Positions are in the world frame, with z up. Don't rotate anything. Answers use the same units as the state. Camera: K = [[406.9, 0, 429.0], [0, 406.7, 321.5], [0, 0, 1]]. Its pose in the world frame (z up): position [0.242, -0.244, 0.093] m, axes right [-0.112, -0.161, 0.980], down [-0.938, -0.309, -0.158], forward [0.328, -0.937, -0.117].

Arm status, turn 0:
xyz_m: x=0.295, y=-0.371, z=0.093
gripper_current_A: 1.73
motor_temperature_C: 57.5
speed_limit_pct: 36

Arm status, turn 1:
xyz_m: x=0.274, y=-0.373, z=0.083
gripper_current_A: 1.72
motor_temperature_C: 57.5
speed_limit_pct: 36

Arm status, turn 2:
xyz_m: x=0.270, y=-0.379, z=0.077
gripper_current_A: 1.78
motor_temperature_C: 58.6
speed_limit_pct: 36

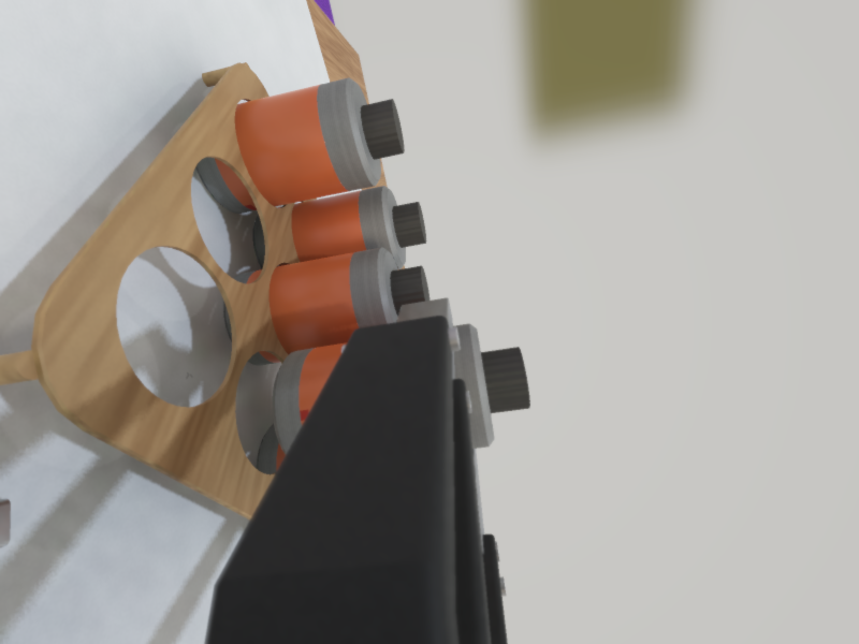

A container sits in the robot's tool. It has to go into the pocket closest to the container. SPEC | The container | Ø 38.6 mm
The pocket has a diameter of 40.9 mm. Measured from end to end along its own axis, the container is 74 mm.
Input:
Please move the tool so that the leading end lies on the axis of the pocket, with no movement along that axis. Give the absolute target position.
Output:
x=0.271, y=-0.379, z=0.077
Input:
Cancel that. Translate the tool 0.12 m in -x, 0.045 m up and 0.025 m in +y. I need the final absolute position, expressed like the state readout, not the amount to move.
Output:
x=0.150, y=-0.354, z=0.122
